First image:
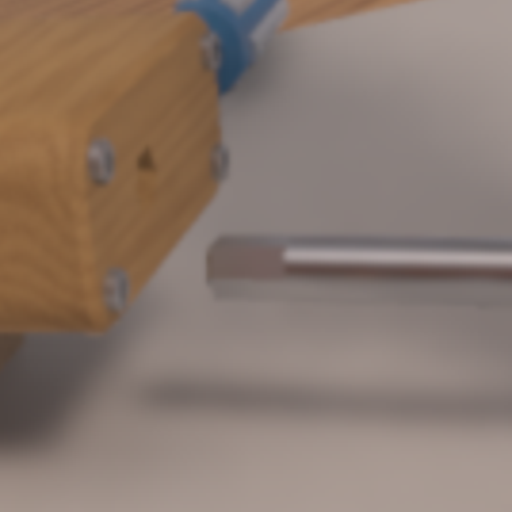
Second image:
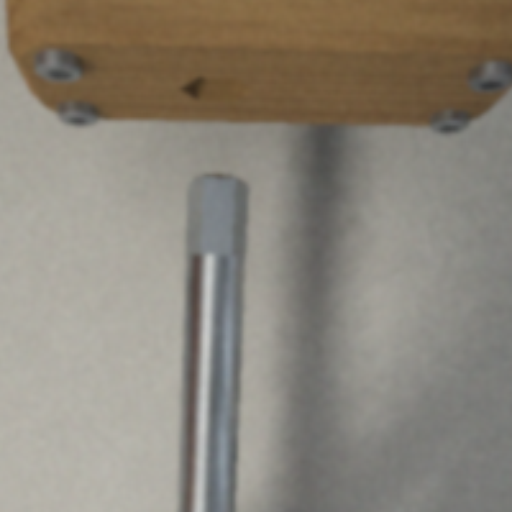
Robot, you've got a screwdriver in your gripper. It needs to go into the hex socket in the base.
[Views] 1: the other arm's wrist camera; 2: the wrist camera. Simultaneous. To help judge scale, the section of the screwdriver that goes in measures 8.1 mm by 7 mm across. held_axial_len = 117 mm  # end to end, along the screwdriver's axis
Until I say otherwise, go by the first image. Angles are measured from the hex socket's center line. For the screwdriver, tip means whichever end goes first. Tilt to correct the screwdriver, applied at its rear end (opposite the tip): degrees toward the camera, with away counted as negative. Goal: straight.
-3°
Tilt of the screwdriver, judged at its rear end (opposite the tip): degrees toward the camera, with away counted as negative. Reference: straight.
3°
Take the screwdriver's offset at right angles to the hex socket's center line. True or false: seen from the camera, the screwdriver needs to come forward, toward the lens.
True
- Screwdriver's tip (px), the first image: (214, 267)
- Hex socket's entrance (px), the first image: (146, 181)
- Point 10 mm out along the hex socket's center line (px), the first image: (226, 180)
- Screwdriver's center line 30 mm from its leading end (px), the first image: (459, 271)
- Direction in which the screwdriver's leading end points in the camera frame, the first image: [-0.93, -0.06, 0.35]
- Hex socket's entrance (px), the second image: (216, 89)
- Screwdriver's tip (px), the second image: (218, 180)
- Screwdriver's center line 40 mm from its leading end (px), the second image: (207, 484)
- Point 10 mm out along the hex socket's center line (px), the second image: (217, 180)
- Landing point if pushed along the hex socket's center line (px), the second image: (218, 120)
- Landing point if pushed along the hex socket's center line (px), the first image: (156, 266)
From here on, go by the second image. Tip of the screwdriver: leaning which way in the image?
Right
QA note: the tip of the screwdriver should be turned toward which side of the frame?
Left
